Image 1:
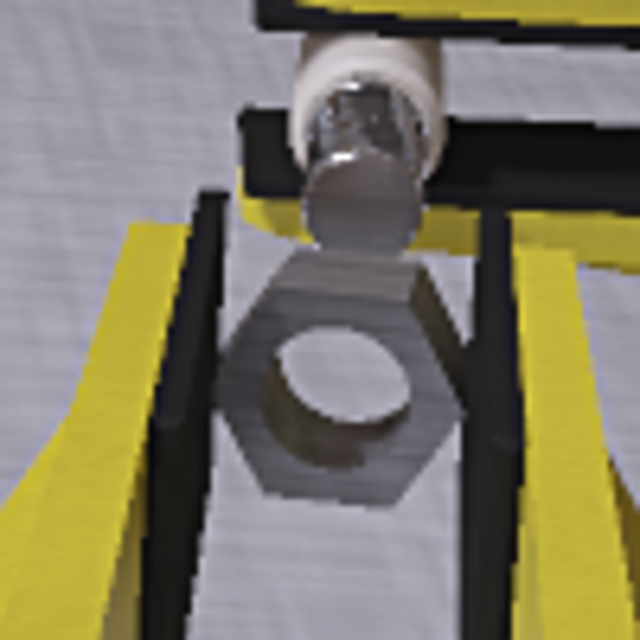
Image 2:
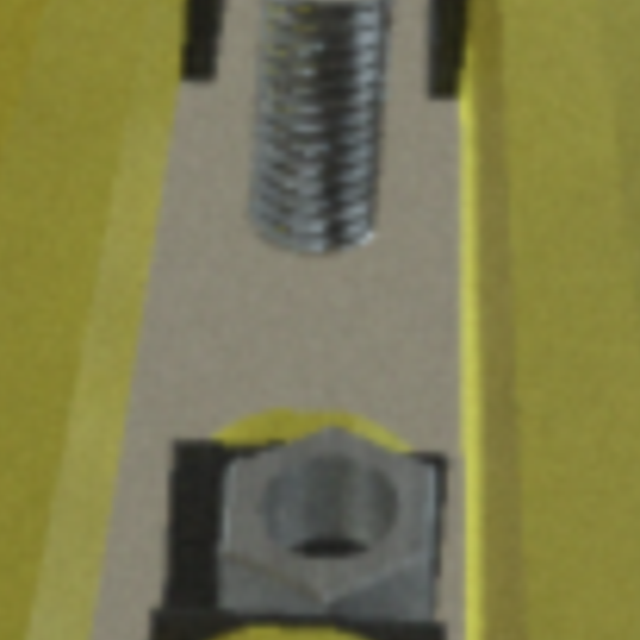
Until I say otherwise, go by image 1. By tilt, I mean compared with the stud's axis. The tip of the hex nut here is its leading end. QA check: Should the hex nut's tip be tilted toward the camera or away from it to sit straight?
The tip should be tilted 3.6° away from the camera.
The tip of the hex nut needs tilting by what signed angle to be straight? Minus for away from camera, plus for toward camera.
-3.6°
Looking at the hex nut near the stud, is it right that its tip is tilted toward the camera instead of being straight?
Yes
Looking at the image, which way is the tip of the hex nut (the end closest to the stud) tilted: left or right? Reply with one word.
right
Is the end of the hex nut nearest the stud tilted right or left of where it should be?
right
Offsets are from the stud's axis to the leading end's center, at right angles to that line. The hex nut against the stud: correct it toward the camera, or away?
toward the camera
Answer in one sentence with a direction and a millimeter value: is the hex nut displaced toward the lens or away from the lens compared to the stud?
It is displaced 2 mm away from the lens.
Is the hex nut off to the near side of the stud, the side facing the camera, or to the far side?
far
